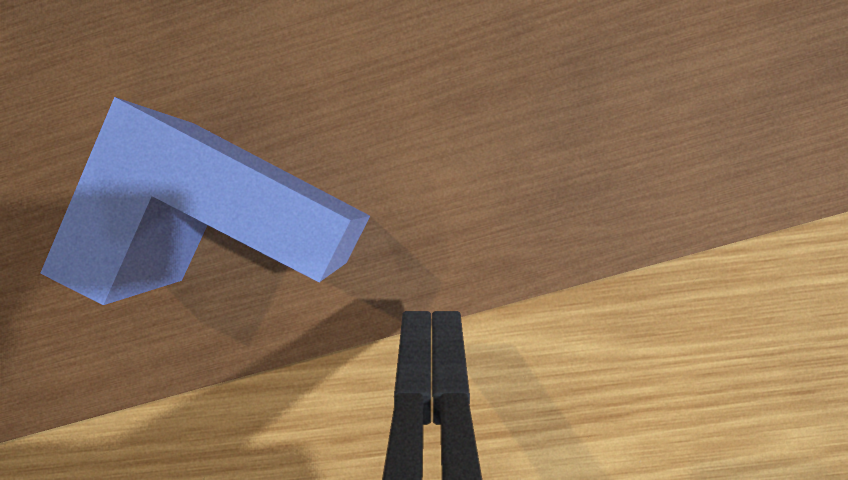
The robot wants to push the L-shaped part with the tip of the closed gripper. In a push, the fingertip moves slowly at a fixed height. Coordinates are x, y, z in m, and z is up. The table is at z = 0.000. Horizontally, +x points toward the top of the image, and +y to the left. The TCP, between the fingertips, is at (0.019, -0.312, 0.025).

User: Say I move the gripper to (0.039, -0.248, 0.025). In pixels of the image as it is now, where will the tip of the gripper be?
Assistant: (221, 259)

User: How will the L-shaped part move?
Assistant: It slides along with almost no turn.
